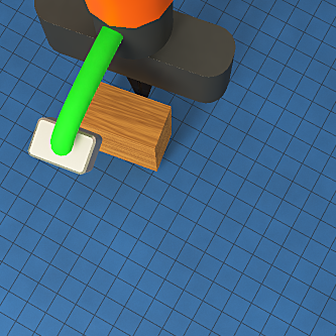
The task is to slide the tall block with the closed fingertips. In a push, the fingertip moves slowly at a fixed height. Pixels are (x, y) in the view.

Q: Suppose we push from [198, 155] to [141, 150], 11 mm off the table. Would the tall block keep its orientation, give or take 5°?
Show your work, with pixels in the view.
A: In the view, it goes mostly left.
The center of mass is at [124, 126]. Projected to the push's height, it's at [126, 135].
The push's line passes below the center of mass.
Pushing left, below the center of mass, turns it clockwise.
Answer: No
